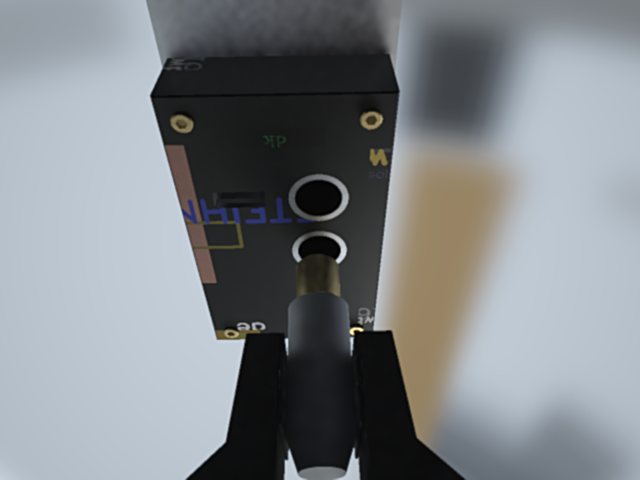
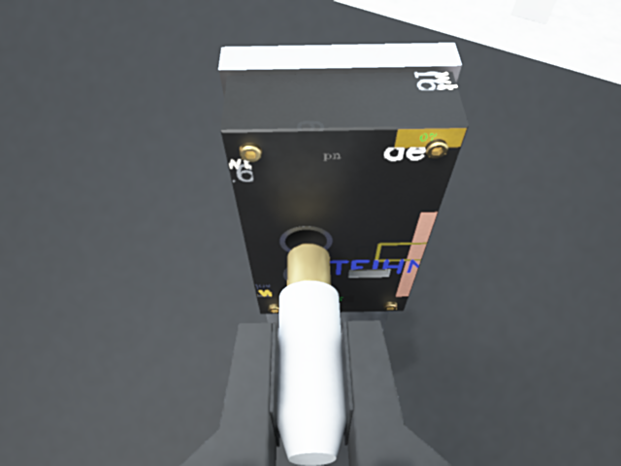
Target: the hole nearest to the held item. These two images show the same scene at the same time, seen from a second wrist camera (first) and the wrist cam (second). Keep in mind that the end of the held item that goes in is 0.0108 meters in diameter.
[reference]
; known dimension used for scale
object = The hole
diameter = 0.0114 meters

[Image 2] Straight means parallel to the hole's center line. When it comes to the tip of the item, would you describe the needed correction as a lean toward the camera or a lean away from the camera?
Toward

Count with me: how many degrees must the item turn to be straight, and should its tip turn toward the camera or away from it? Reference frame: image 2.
5 degrees, toward the camera.

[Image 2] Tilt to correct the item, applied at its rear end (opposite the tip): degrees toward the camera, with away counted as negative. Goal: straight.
-5°
